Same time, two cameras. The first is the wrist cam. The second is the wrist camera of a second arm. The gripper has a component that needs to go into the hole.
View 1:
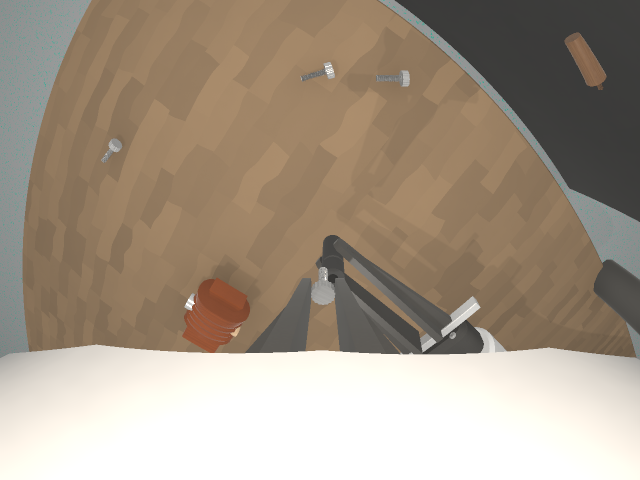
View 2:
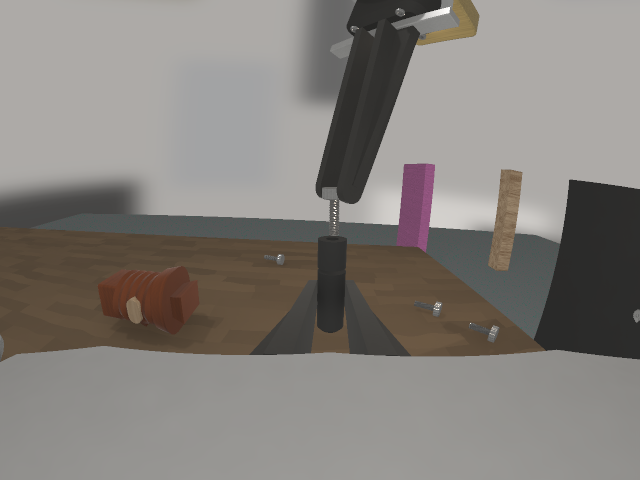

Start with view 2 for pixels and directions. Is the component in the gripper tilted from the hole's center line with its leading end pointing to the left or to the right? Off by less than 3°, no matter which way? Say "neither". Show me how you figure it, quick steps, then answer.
Leading end at [333, 234]
20 mm back along its center line: [334, 193]
If it were straight, that would be at [334, 193]
The difference has a component of 0.3 px to the left
At about 2.13 px/mm, that's 0.3 / 2.13 = 0.1 mm
Its back end leans asin(0.1 / 20) = 0° that way
So: neither
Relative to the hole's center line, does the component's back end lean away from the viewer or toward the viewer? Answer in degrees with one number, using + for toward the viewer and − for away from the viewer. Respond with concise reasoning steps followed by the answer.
If it were straight, the component would be seen about 78° from end-on
It's seen about 76° from end-on
Its back end leans 78 - 76 = 2° toward the viewer, so its leading end points away from the viewer
So: +2
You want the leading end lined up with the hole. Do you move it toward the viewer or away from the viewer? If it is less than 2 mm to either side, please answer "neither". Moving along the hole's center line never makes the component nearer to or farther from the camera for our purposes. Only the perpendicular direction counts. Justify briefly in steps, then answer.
View 2: leading end at [333, 234], hole at [332, 238]
View 1: leading end at [323, 270], hole at [332, 278]
Let g be the gap along the axis, d the offset away from view 2's camera, and s the offset to the right in view 2
s ≈ 0.6 mm
In view 2 it looks 1.9 mm out along the axis: 0.97 g + 0.22 d = 1.9
In view 1 it looks -5.3 mm across the axis (right is positive): -0.75 d + 0.67 s = -5.3
Solving: g = 0.2 mm, d = 7.6 mm
So: Toward
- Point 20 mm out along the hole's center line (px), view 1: [332, 300]
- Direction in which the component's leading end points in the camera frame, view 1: [0.01, -0.45, 0.89]
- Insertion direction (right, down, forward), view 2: [-0.01, 0.97, 0.23]
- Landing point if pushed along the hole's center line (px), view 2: [333, 235]
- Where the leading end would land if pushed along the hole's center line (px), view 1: [323, 270]
